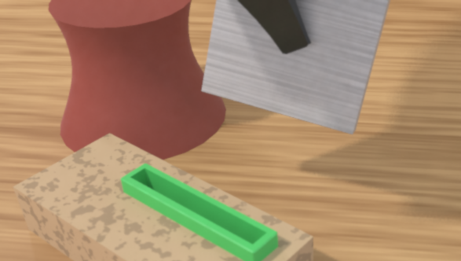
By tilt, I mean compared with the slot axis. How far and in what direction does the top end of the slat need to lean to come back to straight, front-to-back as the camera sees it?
14° toward the camera
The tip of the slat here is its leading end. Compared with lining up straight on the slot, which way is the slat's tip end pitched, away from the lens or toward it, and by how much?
Toward the lens, 14°
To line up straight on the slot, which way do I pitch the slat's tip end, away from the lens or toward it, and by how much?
Away from the lens, 14°
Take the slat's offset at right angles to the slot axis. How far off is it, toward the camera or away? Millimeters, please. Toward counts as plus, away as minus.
-28 mm
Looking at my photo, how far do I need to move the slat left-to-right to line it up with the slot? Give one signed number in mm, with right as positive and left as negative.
-29 mm
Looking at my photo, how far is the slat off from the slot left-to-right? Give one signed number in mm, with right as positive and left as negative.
+29 mm
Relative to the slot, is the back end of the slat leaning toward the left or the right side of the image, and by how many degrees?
Toward the right side, 15 degrees
